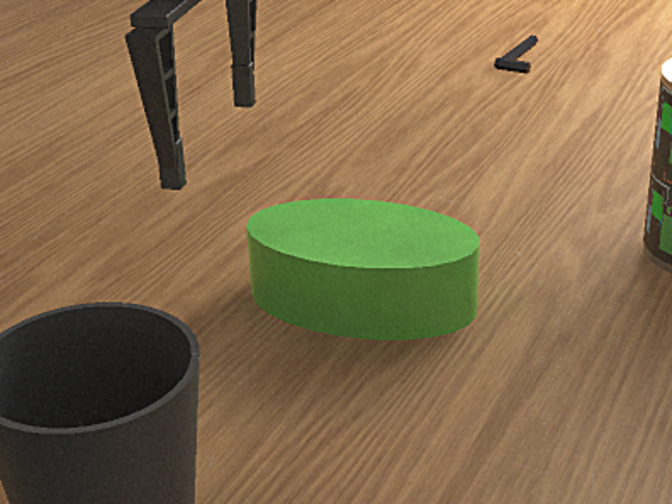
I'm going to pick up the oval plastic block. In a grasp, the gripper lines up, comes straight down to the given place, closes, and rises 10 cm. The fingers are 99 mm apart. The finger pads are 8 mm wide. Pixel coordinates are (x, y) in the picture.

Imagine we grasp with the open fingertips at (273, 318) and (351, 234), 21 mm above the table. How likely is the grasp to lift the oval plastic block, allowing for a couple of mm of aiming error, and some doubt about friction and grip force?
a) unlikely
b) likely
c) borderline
c
